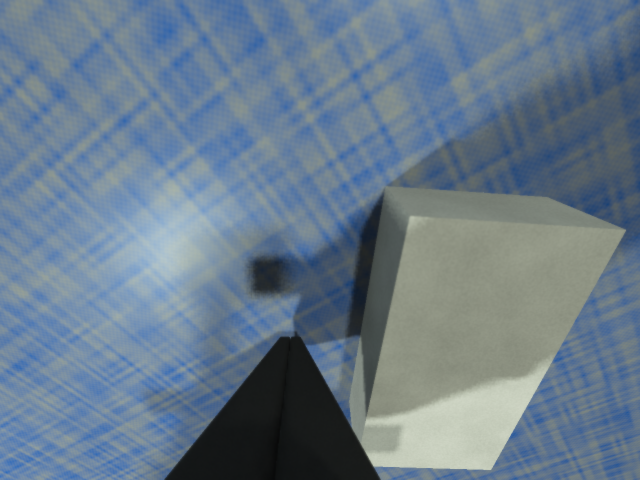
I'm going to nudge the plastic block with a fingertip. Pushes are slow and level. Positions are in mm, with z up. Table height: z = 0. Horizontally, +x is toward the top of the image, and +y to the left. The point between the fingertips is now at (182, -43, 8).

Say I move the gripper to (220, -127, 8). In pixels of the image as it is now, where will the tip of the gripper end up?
(508, 274)

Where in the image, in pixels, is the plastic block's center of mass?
(443, 342)

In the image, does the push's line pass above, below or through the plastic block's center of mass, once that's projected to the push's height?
Above it

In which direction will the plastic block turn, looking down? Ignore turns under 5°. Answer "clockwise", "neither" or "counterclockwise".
clockwise

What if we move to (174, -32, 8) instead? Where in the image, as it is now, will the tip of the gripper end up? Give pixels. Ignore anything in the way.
(265, 363)
